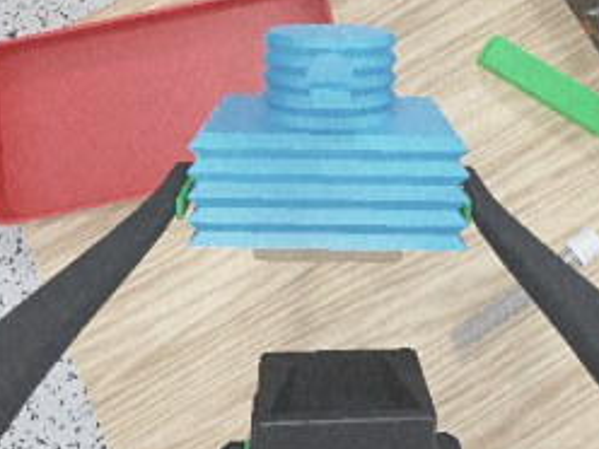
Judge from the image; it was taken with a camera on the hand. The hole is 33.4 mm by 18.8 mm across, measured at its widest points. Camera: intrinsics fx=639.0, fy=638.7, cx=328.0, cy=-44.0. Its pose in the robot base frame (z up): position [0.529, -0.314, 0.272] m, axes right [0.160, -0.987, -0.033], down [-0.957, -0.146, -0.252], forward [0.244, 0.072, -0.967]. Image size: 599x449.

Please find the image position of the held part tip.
[327, 243]
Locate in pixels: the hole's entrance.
[342, 381]
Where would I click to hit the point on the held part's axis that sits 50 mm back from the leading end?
[330, 32]
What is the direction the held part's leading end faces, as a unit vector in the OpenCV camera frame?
[-0.01, 1.00, 0.01]
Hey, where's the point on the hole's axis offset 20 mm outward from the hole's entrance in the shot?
[343, 295]
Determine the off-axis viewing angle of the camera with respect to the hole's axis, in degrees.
55.8 deg
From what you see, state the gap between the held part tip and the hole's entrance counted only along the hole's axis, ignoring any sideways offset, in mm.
30 mm
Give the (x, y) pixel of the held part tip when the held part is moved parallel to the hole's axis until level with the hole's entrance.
[325, 368]
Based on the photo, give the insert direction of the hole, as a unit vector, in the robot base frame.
[-0.96, -0.13, -0.26]
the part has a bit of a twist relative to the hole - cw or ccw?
cw
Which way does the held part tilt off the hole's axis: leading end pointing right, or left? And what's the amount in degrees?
0.0 deg
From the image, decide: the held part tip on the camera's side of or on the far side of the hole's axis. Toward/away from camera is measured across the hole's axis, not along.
Far side
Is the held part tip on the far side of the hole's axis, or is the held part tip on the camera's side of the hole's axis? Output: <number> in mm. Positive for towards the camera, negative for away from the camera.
-4
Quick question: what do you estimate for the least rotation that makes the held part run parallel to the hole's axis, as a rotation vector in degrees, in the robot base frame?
[0, 0, 0]
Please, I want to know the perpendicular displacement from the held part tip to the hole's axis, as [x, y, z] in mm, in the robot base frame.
[-0.5, -4.3, 4.2]
